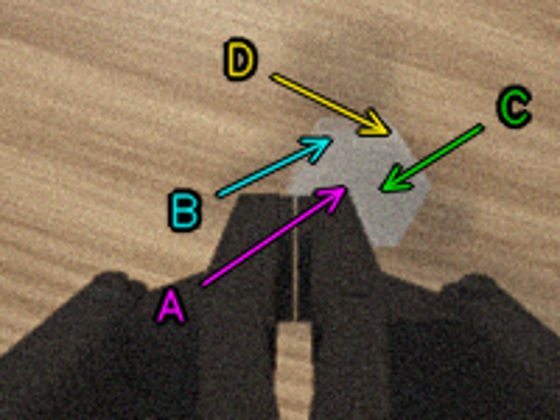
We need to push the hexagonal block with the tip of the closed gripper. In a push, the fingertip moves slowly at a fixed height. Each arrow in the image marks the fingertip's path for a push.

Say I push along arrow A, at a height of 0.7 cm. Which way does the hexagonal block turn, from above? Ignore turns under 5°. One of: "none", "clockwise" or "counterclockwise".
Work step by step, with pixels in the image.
The push goes from (203, 284) to (342, 190).
In the image, it goes mostly right.
The center of mass is at (357, 181).
The push's line passes through the center of mass.
Pushing right, through the center of mass, slides it with almost no turn.
Answer: none
